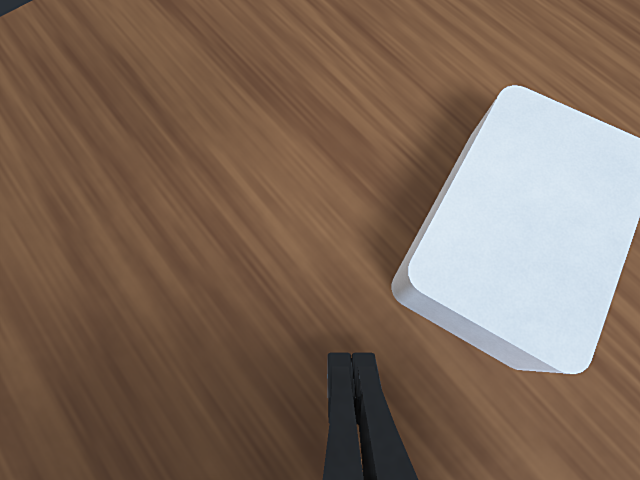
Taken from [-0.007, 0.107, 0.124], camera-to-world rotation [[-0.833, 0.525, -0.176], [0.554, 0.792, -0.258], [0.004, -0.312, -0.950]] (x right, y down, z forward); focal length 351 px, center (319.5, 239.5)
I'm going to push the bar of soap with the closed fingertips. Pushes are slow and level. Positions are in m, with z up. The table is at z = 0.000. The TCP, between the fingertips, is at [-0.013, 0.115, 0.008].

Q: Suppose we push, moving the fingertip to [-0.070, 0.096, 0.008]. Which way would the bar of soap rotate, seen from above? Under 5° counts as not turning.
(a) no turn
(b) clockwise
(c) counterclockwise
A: b

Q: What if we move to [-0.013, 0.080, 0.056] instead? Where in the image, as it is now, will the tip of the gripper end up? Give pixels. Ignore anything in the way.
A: [274, 223]
